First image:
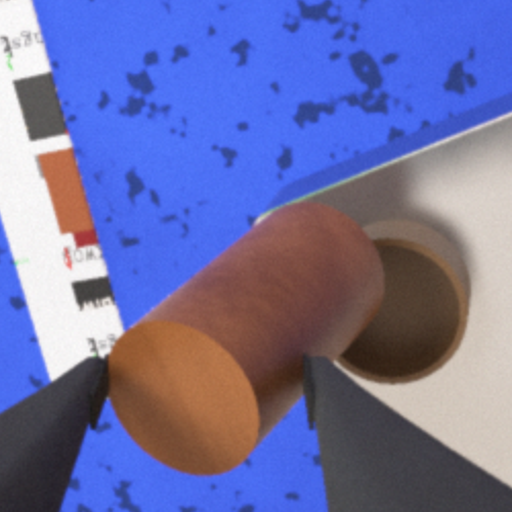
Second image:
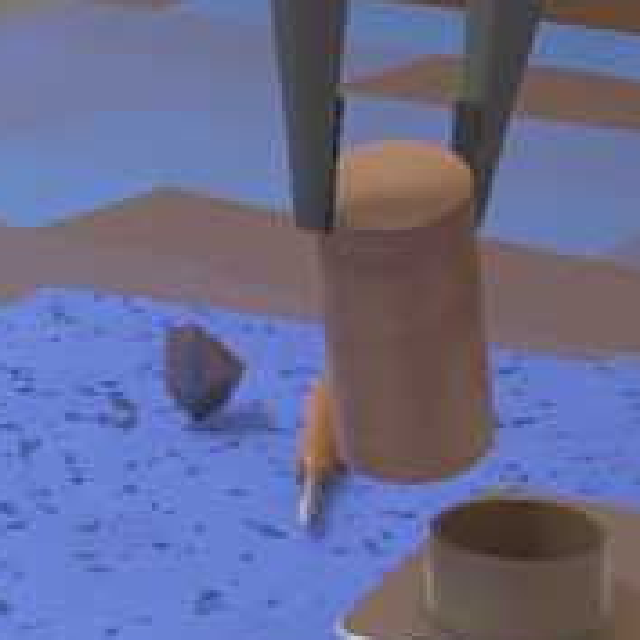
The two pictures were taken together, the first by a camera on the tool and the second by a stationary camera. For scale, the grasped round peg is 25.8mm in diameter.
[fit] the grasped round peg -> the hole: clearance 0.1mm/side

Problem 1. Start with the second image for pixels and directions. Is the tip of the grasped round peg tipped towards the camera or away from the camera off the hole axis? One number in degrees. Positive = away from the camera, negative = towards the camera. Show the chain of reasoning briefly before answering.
If it were straight, the grasped round peg would be seen about 70° from end-on
It's seen about 53° from end-on
Its tail end leans 70 - 53 = 17° towards the camera, so its tip points away from the camera
Final answer: 17

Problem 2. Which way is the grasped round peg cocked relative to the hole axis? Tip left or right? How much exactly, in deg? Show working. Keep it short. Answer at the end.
Tip at (415, 435)
30 mm back along its center line: (398, 281)
If it were straight, that would be at (418, 257)
The difference has a component of 18.1 px left
At about 6.38 px/mm, that's 18.1 / 6.38 = 2.8 mm
Its tail end leans asin(2.8 / 30) = 5° that way, so its tip points right
Final answer: right, 5°
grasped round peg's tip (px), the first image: (315, 271)
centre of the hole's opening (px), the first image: (389, 313)
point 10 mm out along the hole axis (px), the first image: (384, 330)
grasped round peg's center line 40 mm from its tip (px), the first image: (206, 375)
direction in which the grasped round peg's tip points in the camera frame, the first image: [0.45, -0.47, 0.76]
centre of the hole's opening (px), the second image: (519, 529)
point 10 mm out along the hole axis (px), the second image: (521, 470)
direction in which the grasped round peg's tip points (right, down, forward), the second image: [0.13, 0.88, 0.45]
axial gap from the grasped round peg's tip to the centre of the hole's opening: 15.3 mm
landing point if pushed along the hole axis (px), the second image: (414, 525)
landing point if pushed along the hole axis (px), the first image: (328, 247)

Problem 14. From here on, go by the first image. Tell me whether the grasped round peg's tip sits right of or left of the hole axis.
left

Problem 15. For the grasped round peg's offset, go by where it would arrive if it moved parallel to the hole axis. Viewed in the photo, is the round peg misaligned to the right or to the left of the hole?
Left
